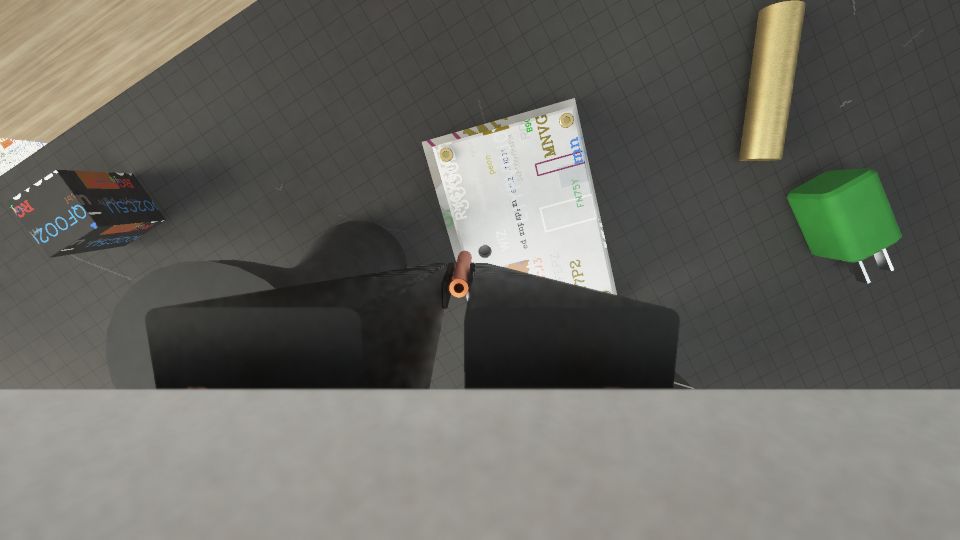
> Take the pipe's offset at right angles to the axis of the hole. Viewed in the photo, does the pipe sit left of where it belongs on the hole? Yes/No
Yes
